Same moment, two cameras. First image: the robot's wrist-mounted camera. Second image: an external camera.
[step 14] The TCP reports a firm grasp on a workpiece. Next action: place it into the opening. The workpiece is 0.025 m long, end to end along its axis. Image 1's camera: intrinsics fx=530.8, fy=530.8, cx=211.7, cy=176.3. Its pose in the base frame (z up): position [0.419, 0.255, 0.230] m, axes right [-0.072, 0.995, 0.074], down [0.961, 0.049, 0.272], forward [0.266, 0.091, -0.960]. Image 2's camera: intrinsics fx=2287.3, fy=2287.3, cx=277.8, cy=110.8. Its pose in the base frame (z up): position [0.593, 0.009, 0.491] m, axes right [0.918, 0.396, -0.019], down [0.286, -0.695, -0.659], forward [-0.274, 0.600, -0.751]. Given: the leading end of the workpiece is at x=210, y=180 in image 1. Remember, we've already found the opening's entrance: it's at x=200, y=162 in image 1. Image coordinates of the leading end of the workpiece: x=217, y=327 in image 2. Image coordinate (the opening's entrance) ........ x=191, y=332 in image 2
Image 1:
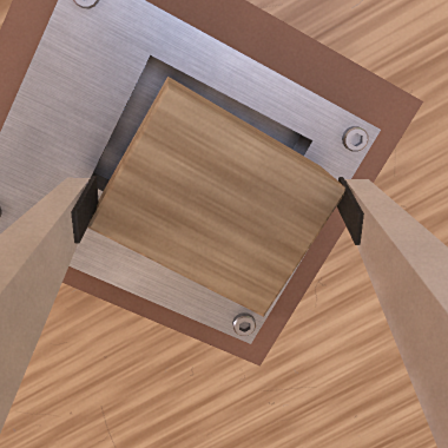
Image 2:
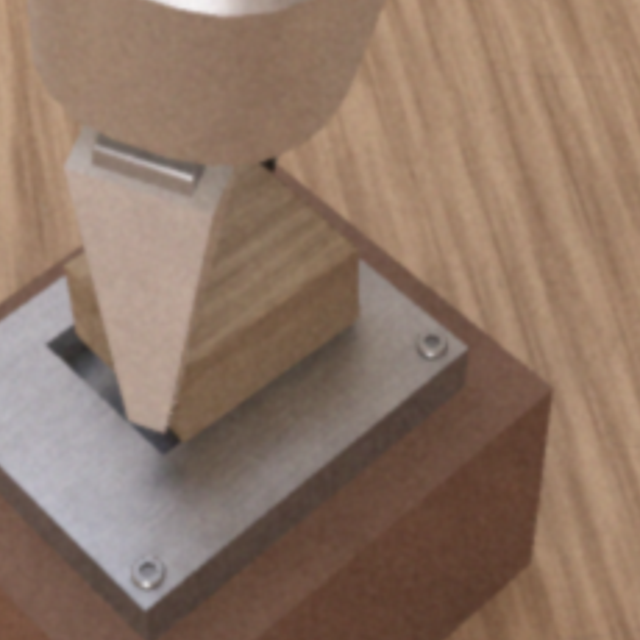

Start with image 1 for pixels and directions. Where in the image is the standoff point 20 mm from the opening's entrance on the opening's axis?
x=205, y=182
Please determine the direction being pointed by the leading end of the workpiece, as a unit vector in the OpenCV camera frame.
[-0.08, -0.25, 0.96]
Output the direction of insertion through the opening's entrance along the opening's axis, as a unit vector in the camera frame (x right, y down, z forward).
[-0.07, -0.27, 0.96]
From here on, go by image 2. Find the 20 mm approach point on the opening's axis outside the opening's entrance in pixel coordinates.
x=186, y=276
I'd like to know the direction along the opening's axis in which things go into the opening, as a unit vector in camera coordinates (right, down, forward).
[0.02, 0.66, 0.75]
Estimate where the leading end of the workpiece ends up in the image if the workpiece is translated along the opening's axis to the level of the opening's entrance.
x=218, y=329
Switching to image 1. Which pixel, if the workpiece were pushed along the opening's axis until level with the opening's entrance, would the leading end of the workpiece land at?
x=210, y=180
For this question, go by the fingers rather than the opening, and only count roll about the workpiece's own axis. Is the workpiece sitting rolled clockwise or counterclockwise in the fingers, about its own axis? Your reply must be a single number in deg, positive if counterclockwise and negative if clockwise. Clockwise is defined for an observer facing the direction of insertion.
-31
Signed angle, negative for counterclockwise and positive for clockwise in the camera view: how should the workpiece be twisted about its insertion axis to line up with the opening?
-3°
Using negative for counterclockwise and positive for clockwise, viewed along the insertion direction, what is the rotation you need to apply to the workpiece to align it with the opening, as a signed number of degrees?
-3°
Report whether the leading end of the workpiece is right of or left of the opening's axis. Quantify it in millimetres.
1.6 mm right
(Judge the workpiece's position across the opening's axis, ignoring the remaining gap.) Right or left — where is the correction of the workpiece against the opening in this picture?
Left
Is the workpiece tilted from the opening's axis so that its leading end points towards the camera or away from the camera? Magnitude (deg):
1° away
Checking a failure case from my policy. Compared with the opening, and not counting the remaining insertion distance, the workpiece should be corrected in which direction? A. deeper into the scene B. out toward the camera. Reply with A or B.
B
